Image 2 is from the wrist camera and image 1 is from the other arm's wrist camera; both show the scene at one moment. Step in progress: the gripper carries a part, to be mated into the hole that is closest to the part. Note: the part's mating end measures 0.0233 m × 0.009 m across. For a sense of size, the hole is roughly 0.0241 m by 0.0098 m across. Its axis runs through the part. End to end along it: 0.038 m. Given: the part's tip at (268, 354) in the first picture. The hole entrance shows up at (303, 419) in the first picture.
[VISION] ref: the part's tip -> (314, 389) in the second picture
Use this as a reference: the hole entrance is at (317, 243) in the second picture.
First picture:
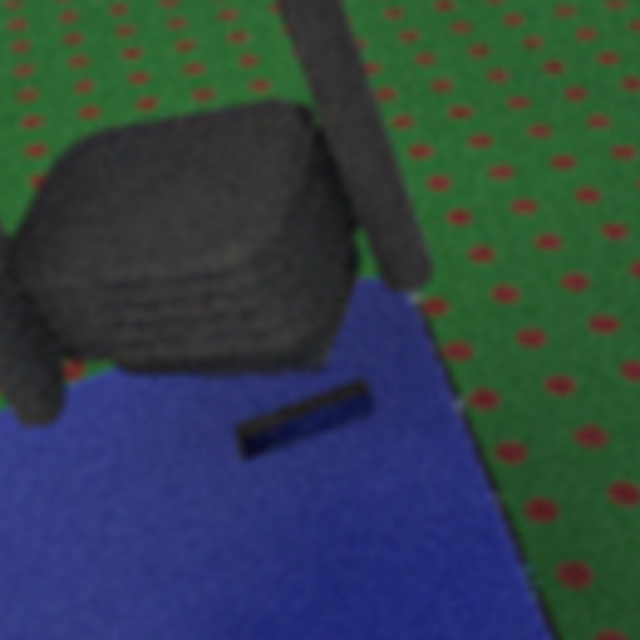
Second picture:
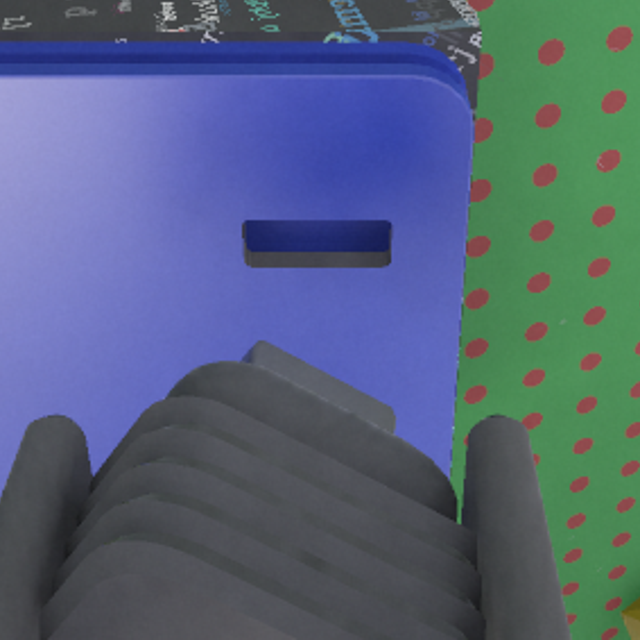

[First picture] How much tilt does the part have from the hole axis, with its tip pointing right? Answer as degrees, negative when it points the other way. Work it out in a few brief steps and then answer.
Tip at (268, 354)
30 mm back along its center line: (173, 224)
If it were straight, that would be at (200, 204)
The difference has a component of 32.6 px left
At about 7.06 px/mm, that's 32.6 / 7.06 = 4.6 mm
Its rear end leans asin(4.6 / 30) = 9° that way, so its tip points right
=> 9
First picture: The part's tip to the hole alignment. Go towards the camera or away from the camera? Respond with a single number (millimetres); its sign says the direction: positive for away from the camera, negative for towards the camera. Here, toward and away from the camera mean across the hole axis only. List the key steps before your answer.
The first picture: tip at (268, 354), hole at (303, 419)
The second picture: tip at (314, 389), hole at (317, 243)
Let g be the gap along the axis, d the offset away from the first picture's camera, and s the offset to the right in the first picture
s ≈ -0.7 mm
In the first picture it looks 11.3 mm out along the axis: 0.74 g + 0.67 d = 11.3
In the second picture it looks 19.8 mm out along the axis: 0.67 g - 0.74 d - 0.12 s = 19.8
Solving: g = 21.6 mm, d = -7.0 mm
=> 7.0
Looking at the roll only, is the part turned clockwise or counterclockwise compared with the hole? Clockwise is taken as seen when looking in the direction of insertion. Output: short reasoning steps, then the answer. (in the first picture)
Across its tip, its midline runs from (209, 357) to (331, 350)
Matched to the hole, that would run from (206, 385) to (332, 322)
So it's rolled about 30° clockwise
=> Clockwise
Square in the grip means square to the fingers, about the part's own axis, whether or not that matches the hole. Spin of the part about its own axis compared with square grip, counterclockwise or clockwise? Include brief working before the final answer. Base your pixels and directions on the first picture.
Across its tip, its midline runs from (209, 357) to (331, 350)
Square in the fingers, that would run from (206, 385) to (332, 322)
So it's rolled about 30° clockwise
=> Clockwise
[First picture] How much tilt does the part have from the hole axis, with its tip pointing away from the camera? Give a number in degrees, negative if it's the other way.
2
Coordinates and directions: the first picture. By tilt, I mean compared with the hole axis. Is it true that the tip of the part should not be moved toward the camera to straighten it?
No
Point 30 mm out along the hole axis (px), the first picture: (243, 287)
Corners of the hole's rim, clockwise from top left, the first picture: (231, 424), (365, 376), (377, 413), (239, 463)
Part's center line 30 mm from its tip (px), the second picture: (266, 622)
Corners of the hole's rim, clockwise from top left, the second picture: (241, 219), (392, 219), (391, 267), (244, 267)
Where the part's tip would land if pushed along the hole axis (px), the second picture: (318, 278)
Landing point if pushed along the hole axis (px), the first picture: (311, 448)
